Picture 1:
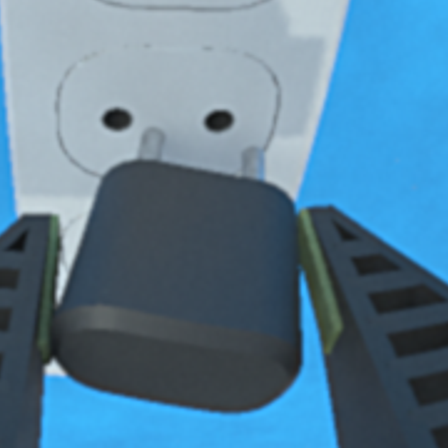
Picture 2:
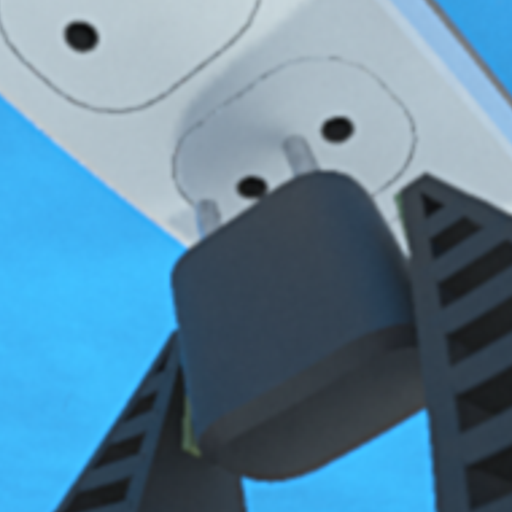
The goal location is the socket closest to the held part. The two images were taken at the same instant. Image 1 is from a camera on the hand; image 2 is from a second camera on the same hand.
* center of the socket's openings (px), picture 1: [168, 120]
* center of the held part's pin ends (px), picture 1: [203, 144]
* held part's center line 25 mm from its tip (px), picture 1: [191, 238]
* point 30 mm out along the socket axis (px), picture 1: [179, 248]
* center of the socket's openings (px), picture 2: [293, 160]
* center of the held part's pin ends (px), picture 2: [249, 176]
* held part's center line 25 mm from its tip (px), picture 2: [284, 276]
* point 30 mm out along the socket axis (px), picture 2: [305, 292]
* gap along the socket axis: 2.2 mm
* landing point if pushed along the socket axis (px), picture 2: [249, 167]
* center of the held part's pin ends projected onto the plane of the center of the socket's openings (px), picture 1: [202, 136]
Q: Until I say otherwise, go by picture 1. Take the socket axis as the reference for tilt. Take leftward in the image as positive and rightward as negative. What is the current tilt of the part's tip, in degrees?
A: -9.4°
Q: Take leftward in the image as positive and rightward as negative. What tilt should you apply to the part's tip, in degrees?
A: 9.4°
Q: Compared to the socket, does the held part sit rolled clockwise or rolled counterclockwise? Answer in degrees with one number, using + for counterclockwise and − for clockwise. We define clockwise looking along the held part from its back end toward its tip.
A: -5.1
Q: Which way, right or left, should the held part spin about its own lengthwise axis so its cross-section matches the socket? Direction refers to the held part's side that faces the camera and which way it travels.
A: left
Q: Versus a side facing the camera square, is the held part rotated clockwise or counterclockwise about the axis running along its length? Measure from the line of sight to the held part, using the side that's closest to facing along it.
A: clockwise
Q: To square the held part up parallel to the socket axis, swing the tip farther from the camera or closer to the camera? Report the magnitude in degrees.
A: 6.9° closer
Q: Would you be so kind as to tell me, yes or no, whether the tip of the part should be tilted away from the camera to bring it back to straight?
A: No
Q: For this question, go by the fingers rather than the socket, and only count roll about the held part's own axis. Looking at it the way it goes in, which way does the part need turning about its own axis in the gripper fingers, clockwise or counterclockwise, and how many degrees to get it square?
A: 7.6° counterclockwise
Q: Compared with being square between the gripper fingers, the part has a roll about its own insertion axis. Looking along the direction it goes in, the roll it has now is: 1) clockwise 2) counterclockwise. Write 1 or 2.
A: 1
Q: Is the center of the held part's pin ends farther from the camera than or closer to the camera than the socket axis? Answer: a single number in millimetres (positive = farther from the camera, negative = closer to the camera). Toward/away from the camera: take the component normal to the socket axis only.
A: +5.1
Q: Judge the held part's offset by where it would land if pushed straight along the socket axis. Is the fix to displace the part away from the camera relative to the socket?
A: No
